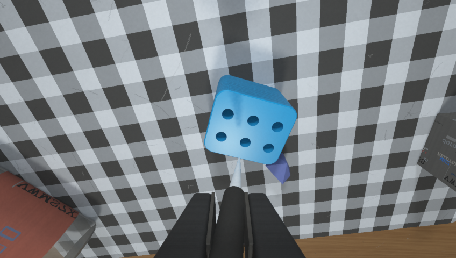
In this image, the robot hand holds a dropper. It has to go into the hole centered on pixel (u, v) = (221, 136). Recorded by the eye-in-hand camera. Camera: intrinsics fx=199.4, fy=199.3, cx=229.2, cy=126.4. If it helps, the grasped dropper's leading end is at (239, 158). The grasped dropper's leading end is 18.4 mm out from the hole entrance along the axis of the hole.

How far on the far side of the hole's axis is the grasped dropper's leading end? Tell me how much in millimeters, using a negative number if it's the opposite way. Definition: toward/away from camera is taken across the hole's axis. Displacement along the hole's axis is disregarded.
+3.3
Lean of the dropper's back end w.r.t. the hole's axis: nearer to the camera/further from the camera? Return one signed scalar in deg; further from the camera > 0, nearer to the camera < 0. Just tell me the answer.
-15
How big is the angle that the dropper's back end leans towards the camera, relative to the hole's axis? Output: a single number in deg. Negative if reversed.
+15
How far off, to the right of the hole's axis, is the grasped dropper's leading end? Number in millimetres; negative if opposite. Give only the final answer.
+10.4
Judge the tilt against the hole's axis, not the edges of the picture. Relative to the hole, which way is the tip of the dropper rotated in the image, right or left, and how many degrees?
Right, 5 degrees
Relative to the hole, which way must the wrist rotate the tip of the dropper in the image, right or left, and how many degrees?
Left, 5 degrees
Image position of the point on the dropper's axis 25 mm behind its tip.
(236, 179)
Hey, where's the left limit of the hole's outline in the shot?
(215, 136)
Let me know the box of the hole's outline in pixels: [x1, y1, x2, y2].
[215, 131, 226, 141]
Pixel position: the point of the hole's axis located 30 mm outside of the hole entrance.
(218, 166)
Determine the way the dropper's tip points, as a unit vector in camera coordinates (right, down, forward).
[0.09, -0.19, 0.98]
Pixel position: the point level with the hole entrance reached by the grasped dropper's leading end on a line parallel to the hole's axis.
(238, 141)
